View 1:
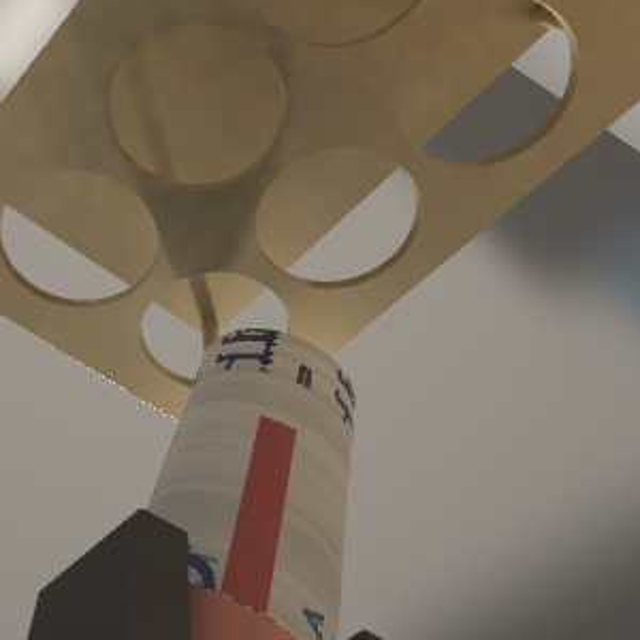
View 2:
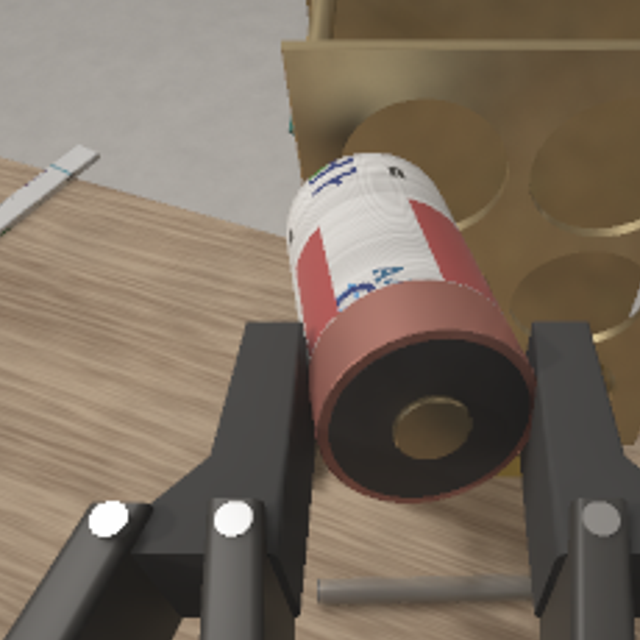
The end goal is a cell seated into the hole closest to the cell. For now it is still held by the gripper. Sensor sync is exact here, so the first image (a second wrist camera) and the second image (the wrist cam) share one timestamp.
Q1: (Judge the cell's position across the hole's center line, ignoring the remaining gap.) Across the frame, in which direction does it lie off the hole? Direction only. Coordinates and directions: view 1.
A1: right
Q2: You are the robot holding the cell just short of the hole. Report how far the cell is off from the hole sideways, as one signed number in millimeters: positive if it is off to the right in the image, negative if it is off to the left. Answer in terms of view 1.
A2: +11 mm
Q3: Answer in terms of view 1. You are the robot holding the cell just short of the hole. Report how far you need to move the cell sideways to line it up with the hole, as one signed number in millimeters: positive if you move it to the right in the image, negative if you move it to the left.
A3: -11 mm
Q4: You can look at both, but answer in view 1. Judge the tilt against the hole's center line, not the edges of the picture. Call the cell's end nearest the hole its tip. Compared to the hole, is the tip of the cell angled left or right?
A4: Right.
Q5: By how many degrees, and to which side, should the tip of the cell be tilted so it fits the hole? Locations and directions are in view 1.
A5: 20° to the left
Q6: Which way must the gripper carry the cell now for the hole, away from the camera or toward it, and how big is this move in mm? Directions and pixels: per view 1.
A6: Toward the camera, 5 mm.
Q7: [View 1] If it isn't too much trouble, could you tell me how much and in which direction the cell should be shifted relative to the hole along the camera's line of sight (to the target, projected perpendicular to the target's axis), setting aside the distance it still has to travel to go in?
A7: 5 mm toward the camera
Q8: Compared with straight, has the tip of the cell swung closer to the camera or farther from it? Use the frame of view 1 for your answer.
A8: closer
